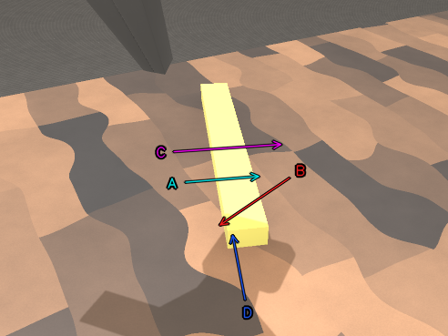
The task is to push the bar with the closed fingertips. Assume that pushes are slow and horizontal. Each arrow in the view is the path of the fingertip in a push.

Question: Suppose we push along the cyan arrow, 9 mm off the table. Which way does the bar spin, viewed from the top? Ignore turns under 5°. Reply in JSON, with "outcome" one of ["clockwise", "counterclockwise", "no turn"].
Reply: {"outcome": "counterclockwise"}
